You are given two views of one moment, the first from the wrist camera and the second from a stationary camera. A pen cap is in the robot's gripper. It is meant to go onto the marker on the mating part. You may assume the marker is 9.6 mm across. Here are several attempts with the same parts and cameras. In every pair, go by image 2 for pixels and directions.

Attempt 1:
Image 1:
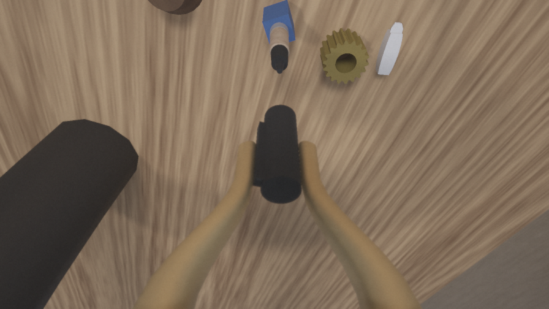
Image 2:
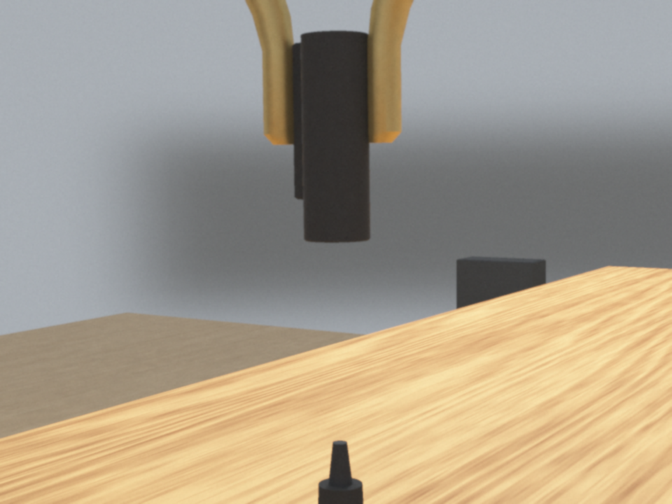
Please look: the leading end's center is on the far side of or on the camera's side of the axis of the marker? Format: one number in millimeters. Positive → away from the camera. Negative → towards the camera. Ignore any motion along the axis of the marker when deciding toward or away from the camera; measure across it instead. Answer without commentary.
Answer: 0
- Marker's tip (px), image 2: (339,442)
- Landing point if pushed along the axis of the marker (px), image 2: (339,442)
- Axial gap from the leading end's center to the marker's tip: 39 mm

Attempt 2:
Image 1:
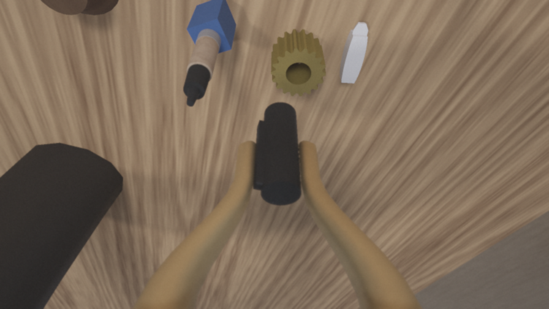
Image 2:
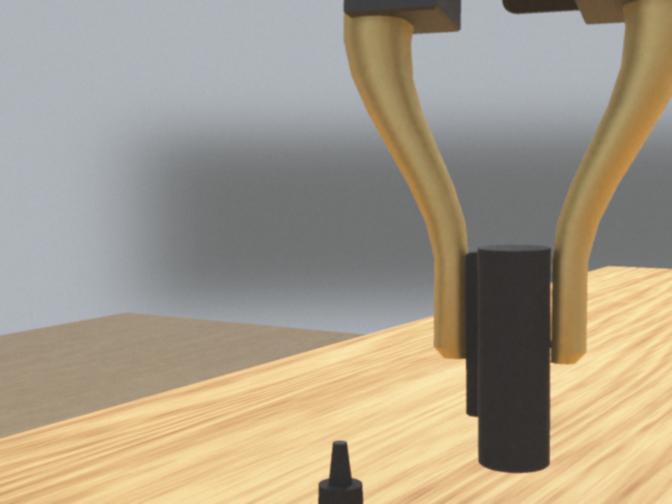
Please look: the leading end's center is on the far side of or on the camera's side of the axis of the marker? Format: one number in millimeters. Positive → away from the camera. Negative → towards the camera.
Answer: -13
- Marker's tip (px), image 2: (339,442)
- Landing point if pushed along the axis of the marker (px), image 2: (513,464)
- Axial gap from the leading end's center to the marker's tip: 0 mm
